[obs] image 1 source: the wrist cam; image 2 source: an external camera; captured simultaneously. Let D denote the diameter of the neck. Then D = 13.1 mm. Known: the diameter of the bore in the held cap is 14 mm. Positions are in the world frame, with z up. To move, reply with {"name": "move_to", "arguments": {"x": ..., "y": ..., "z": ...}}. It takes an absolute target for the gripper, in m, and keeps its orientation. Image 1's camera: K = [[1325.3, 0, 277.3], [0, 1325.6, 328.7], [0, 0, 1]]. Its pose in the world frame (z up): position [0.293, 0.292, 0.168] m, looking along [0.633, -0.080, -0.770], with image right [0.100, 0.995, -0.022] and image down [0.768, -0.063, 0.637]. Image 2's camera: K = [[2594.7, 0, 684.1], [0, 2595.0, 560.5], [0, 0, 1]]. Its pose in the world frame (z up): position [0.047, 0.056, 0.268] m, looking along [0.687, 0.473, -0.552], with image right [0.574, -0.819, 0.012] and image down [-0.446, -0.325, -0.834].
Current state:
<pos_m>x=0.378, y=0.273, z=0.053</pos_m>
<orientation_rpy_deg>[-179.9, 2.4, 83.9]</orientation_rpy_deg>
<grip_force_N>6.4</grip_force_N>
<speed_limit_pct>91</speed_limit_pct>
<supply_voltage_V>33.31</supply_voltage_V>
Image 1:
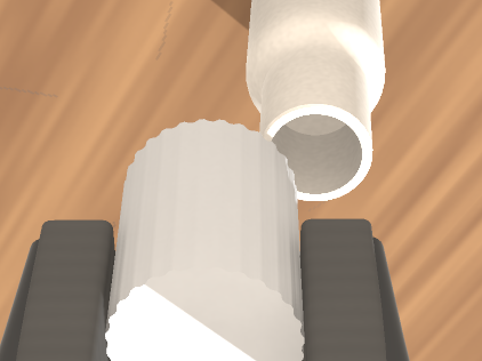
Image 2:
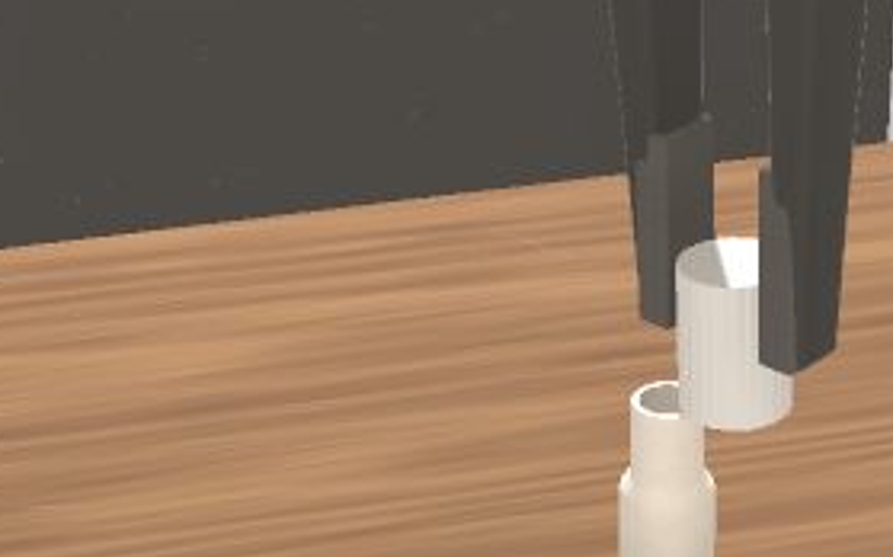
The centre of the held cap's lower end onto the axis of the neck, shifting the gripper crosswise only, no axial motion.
{"name": "move_to", "arguments": {"x": 0.375, "y": 0.285, "z": 0.053}}
